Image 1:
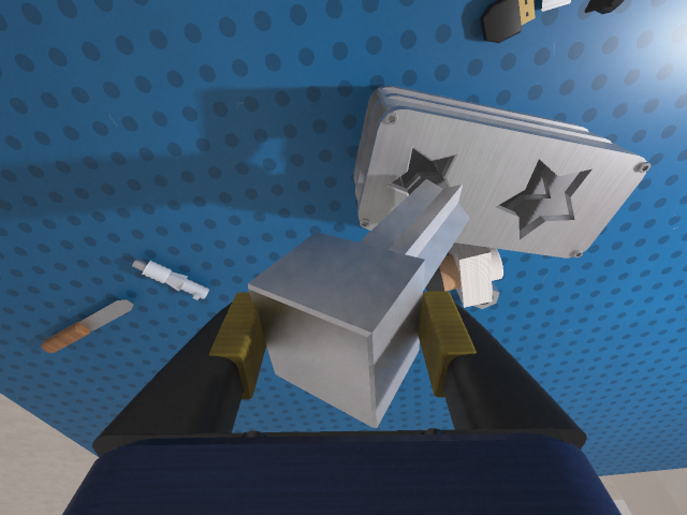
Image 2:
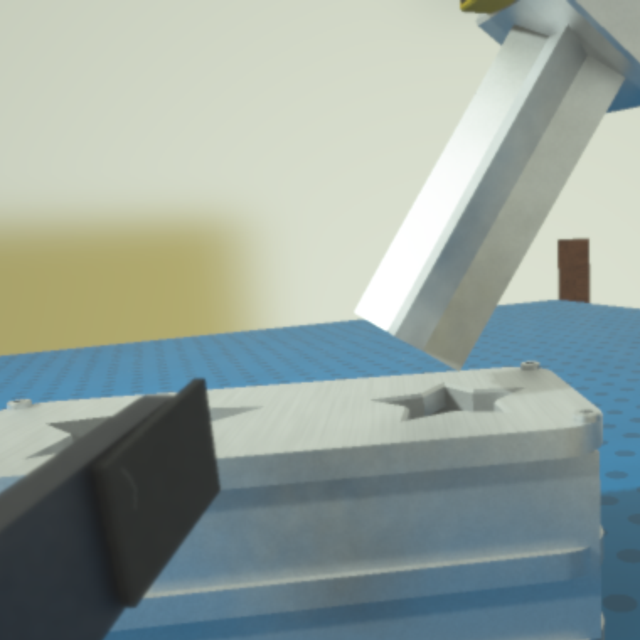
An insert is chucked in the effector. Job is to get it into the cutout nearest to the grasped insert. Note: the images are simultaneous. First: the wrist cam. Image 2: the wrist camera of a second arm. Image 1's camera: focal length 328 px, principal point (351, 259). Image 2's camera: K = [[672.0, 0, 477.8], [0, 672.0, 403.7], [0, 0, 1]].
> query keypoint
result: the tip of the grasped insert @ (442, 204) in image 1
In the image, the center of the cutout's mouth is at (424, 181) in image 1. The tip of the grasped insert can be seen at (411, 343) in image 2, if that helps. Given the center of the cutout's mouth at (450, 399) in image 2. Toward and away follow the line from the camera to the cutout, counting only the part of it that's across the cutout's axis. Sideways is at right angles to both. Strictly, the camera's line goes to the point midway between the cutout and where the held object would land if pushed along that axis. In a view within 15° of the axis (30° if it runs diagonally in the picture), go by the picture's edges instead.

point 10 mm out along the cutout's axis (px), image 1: (428, 188)
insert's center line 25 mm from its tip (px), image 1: (425, 223)
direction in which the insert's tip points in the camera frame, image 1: [0.52, -0.51, 0.69]
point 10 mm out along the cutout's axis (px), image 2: (448, 362)
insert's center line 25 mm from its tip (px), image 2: (457, 262)
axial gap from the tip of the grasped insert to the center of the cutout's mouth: 15 mm
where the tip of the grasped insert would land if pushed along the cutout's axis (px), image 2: (415, 397)
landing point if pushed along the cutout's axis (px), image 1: (435, 192)
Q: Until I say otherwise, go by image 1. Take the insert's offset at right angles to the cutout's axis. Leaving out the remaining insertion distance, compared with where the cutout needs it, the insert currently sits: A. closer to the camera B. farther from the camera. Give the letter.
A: B
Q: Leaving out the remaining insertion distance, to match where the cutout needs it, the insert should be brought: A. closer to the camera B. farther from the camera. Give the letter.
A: A
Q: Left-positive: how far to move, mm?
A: 3 mm
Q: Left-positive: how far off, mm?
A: -3 mm
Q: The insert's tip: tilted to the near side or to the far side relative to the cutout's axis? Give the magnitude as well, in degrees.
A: 20.9° to the far side
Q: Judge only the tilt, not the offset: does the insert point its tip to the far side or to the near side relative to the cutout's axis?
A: far side
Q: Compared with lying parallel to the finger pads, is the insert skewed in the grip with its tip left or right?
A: right
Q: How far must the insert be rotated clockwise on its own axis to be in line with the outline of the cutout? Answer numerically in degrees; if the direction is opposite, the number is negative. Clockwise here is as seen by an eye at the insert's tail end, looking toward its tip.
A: +16.1
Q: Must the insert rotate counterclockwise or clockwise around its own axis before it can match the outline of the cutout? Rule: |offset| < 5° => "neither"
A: clockwise
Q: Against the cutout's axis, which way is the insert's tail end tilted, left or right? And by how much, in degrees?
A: 27.3° left
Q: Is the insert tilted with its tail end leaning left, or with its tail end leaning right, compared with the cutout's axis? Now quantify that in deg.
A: 27.3° left
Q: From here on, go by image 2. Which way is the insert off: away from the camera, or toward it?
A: away
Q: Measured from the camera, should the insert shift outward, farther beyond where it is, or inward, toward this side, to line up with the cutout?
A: Inward
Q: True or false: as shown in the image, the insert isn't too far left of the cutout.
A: False
